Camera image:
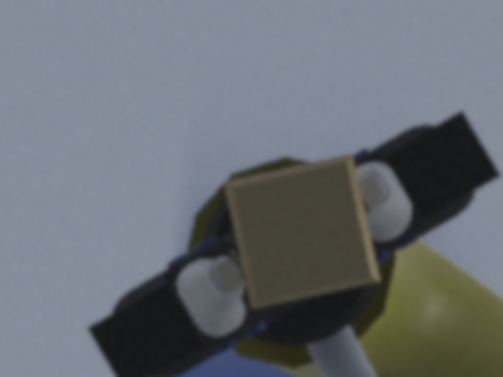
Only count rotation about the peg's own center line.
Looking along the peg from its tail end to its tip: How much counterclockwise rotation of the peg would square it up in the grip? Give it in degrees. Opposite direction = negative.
-17.7

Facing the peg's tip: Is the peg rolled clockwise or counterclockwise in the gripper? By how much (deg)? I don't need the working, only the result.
17.7° clockwise

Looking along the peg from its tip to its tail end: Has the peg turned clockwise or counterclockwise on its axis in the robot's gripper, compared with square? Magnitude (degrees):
17.7° clockwise
